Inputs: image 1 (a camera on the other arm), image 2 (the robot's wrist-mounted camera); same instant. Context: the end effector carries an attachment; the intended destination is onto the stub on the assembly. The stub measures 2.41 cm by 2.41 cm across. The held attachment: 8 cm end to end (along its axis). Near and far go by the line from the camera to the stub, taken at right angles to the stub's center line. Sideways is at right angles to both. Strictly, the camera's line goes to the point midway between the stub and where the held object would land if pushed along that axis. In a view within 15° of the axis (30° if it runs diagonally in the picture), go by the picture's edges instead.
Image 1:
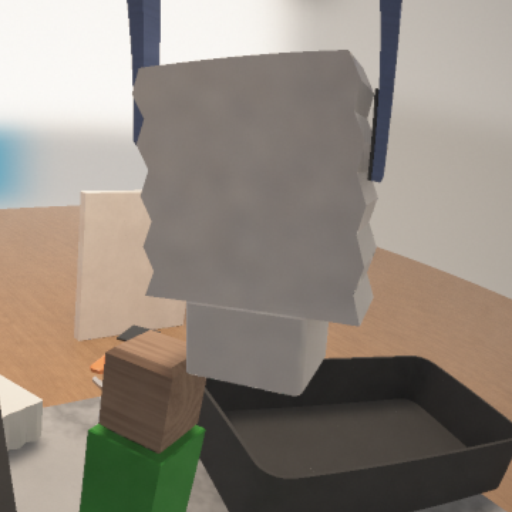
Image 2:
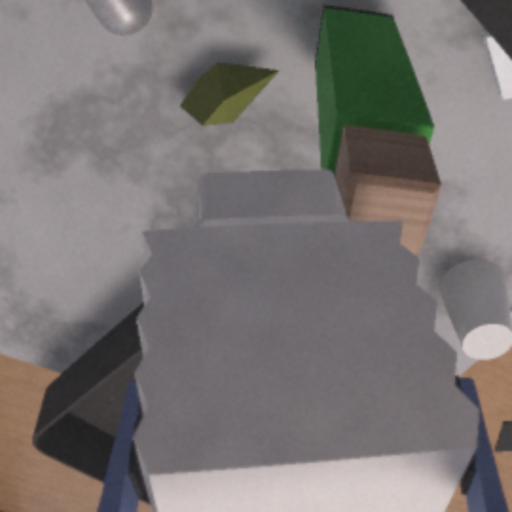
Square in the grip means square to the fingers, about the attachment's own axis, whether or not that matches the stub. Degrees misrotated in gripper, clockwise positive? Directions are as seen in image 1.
+4°
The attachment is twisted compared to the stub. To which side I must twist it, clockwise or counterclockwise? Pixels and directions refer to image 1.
Clockwise
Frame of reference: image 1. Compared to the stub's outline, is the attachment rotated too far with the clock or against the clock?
against
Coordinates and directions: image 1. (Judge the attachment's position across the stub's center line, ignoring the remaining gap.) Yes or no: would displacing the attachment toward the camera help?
No
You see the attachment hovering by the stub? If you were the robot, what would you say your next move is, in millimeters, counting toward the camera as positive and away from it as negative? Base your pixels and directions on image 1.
-11.3 mm
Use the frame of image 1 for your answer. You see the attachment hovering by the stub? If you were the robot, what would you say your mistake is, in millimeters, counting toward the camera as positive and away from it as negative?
+11.3 mm
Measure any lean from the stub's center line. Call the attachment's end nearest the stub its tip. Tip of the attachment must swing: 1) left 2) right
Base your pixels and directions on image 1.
1
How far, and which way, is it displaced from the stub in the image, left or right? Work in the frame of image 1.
30.1 mm right
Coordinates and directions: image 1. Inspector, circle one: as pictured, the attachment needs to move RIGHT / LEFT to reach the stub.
Left
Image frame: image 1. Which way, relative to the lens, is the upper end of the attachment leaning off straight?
Away from the lens
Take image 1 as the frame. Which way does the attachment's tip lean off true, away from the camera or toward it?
Toward
